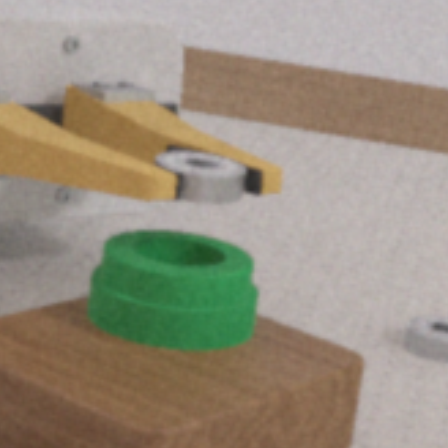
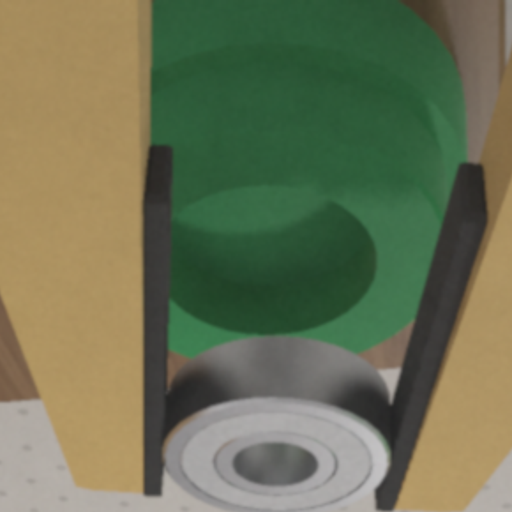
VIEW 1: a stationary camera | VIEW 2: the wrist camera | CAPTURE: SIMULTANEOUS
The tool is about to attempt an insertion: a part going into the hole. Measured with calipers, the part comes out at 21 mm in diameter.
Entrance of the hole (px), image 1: [179, 251]
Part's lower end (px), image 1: [197, 191]
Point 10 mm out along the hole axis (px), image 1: [184, 210]
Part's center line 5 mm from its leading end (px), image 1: [200, 170]
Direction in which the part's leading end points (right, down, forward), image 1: [-0.13, 0.95, 0.27]
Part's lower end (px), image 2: [277, 404]
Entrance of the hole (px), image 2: [264, 266]
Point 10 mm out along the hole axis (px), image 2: [260, 351]
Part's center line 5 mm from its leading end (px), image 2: [275, 450]
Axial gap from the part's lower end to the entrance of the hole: 15 mm
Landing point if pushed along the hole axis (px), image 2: [282, 277]
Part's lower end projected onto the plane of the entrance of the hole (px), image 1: [189, 253]
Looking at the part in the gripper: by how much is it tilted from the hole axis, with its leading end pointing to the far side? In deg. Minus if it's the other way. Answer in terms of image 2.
0
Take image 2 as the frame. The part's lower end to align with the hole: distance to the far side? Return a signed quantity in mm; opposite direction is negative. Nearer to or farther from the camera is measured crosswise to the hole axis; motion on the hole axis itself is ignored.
-2
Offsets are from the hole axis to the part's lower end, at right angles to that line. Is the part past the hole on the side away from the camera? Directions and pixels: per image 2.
Yes
